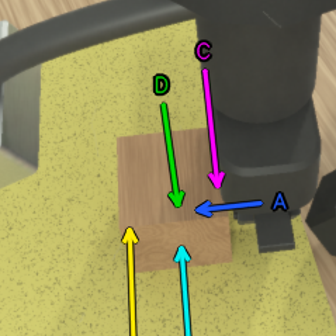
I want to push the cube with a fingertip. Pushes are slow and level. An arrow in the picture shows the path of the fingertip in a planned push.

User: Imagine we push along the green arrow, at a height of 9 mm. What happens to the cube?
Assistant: It slides along with almost no turn.
